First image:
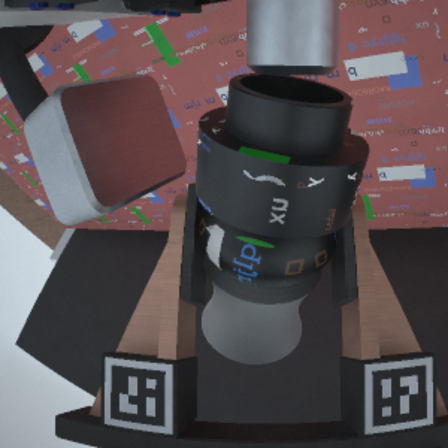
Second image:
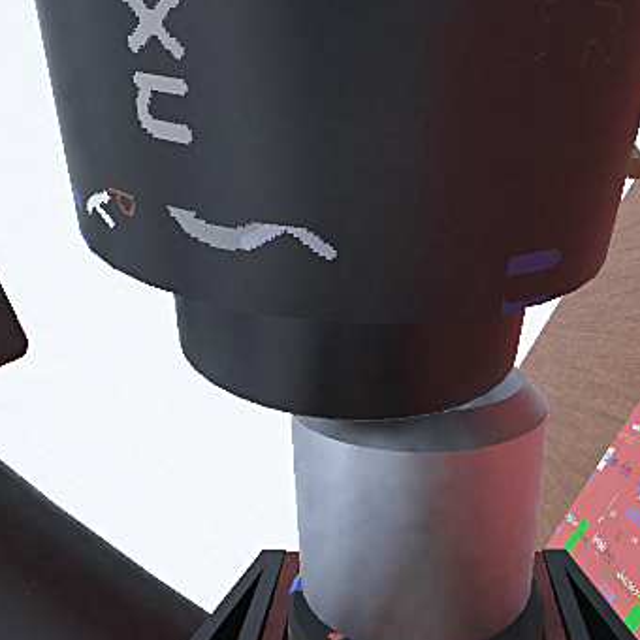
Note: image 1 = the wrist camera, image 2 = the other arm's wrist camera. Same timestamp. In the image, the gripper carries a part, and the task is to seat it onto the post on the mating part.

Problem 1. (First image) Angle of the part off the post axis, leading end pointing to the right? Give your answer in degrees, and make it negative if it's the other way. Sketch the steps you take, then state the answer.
Leading end at (292, 87)
50 mm back along its center line: (260, 273)
If it were straight, that would be at (287, 292)
The difference has a component of 28.0 px to the left
At about 3.83 px/mm, that's 28.0 / 3.83 = 7.3 mm
Its rear end leans asin(7.3 / 50) = 8° that way, so its leading end points to the right
Answer: 8
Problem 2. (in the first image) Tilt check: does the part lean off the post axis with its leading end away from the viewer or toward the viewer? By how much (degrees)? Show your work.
Leading end at (292, 87)
50 mm back along its center line: (260, 273)
If it were straight, that would be at (287, 292)
The difference has a component of 14.7 px away from the viewer
At about 2.25 px/mm, that's 14.7 / 2.25 = 6.5 mm
Its rear end leans asin(6.5 / 50) = 7° that way, so its leading end points toward the viewer
Answer: Toward, 7°
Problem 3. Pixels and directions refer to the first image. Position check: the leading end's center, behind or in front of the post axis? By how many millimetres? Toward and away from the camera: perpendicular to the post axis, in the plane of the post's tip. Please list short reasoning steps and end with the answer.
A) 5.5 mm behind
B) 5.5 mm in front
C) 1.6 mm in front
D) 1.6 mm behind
The first image: leading end at (292, 87), post at (292, 73)
The second image: leading end at (352, 332), post at (419, 372)
Let g be the gap along the axis, d the offset away from the first image's camera, and s the offset to the right in the first image
s ≈ 0.0 mm
In the first image it looks 2.8 mm out along the axis: 1.0 g - 0.05 d = 2.8
In the second image it looks -5.2 mm across the axis (right is positive): 0.95 d + 0.32 s = -5.2
Solving: g = 2.5 mm, d = -5.5 mm
Answer: B
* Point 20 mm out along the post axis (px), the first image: (290, 161)
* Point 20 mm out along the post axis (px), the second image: (425, 77)
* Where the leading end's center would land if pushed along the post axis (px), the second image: (353, 364)
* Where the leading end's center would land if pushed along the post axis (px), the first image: (292, 74)
